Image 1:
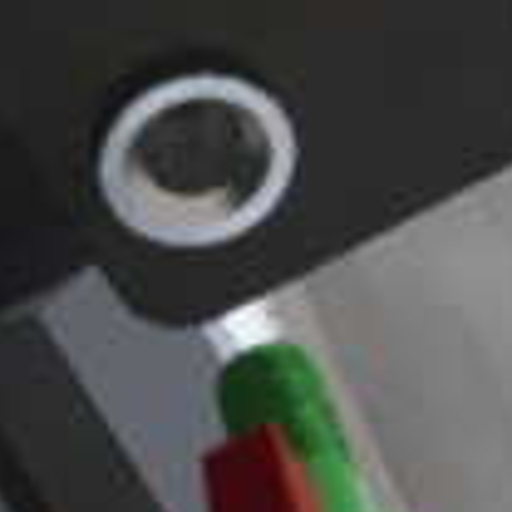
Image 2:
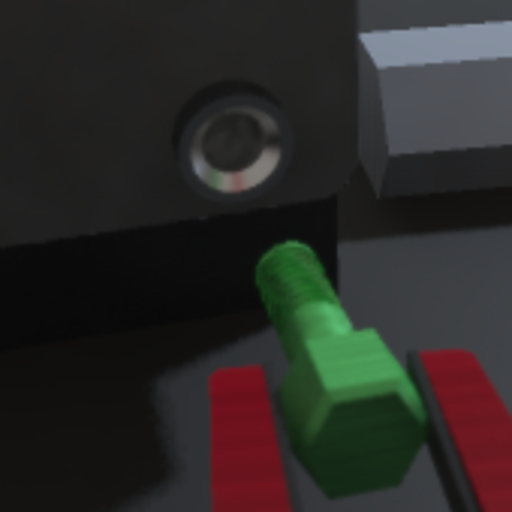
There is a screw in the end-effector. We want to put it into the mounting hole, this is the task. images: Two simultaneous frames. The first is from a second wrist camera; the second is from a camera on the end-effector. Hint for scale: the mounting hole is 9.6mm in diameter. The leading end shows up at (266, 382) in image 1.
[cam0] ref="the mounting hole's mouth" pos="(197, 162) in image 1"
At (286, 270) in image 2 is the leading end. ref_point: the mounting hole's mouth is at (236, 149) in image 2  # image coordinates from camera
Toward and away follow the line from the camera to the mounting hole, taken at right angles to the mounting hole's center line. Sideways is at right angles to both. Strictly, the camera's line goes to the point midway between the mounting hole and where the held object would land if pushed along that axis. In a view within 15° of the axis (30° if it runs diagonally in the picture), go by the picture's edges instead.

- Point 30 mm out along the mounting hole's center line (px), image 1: (279, 403)
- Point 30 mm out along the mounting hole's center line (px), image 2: (296, 276)
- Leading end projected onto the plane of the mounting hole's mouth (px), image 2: (232, 151)
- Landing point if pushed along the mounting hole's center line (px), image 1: (192, 158)

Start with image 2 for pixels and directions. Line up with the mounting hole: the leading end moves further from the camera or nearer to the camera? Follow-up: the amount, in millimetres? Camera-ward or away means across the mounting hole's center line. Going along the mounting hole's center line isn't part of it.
0.0 mm

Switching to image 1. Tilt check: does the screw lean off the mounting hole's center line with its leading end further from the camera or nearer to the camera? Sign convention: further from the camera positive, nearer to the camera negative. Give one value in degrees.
0
